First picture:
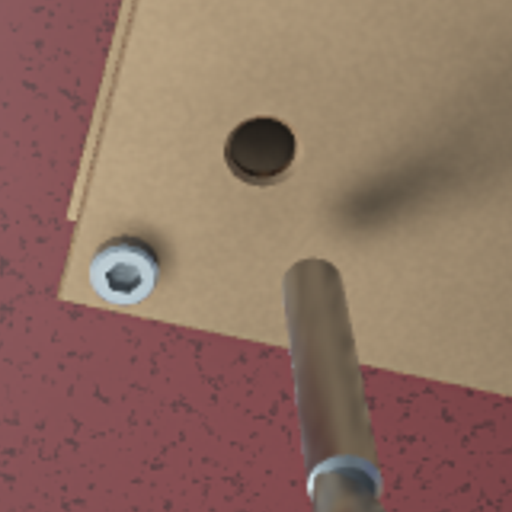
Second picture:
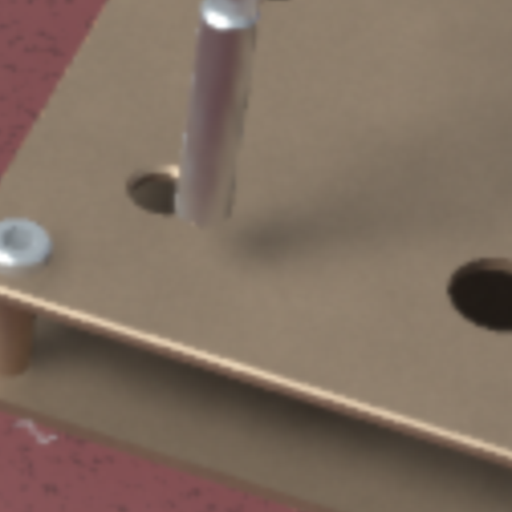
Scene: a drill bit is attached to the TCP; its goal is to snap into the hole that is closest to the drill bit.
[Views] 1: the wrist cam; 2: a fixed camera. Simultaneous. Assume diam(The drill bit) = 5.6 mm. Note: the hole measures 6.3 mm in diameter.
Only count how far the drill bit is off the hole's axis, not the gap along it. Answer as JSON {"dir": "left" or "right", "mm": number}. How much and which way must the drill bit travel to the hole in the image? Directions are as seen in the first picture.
{"dir": "left", "mm": 2.6}

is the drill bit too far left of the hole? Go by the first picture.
no

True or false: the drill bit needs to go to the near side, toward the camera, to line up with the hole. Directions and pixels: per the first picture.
True

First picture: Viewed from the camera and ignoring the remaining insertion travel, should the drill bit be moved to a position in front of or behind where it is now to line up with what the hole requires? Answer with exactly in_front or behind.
in_front

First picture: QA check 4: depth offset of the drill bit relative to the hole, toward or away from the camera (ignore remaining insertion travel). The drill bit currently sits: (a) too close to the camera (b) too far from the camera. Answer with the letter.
b
